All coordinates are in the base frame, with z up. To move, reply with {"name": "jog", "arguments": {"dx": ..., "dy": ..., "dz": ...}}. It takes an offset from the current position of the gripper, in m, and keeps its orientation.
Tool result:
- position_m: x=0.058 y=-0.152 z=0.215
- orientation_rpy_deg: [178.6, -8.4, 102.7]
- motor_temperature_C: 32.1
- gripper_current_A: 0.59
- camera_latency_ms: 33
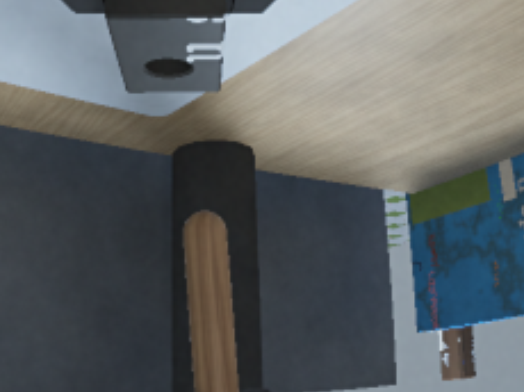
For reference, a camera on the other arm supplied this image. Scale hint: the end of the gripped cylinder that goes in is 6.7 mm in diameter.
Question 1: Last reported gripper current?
0.59 A
